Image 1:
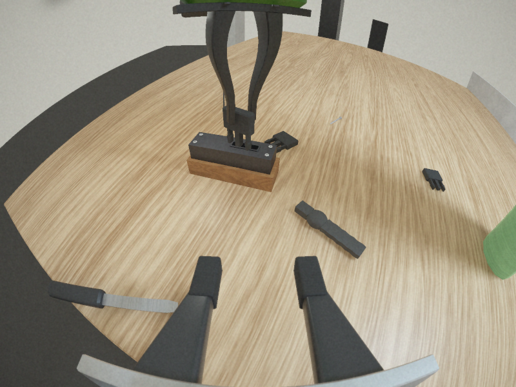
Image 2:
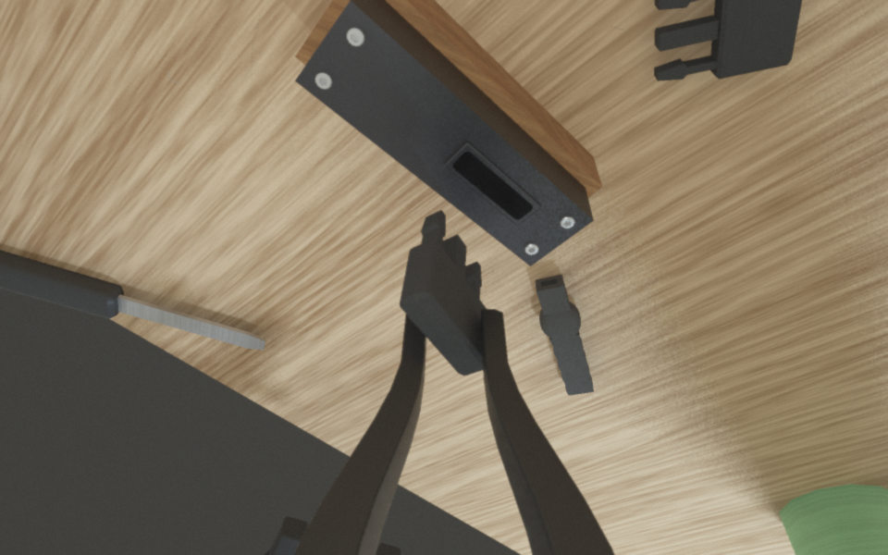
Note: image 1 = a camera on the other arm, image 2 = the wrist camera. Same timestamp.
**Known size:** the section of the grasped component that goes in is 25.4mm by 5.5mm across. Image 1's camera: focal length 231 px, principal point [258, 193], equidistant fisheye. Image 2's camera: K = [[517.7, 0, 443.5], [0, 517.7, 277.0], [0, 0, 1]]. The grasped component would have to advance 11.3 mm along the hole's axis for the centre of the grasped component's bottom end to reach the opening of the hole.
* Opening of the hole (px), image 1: [245, 145]
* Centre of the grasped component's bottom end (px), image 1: [239, 145]
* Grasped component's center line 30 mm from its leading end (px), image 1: [238, 116]
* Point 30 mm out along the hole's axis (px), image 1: [244, 119]
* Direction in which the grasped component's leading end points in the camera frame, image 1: [-0.02, 0.67, 0.74]
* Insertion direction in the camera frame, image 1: [-0.02, 0.67, 0.74]
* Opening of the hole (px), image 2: [493, 187]
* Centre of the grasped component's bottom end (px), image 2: [454, 242]
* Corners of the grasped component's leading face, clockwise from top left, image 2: [424, 217], [441, 209], [481, 266], [465, 273]
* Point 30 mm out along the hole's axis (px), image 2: [494, 253]
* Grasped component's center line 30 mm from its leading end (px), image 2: [447, 319]
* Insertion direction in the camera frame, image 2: [0.07, -0.66, 0.75]
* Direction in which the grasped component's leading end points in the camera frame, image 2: [0.07, -0.66, 0.75]
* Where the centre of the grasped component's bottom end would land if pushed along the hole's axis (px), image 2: [456, 219]
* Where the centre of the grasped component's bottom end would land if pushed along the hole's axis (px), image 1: [239, 154]

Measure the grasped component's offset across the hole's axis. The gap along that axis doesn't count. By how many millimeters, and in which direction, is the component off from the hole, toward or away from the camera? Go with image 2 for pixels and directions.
12 mm away from the camera

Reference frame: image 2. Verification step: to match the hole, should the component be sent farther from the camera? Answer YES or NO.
NO

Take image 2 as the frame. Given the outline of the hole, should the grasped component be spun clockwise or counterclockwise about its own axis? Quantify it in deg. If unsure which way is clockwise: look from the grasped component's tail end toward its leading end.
Counterclockwise, 18°

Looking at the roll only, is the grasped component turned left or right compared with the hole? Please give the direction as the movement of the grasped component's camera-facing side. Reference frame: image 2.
Right

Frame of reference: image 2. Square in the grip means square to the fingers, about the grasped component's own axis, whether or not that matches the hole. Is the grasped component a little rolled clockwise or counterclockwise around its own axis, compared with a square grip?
Counterclockwise
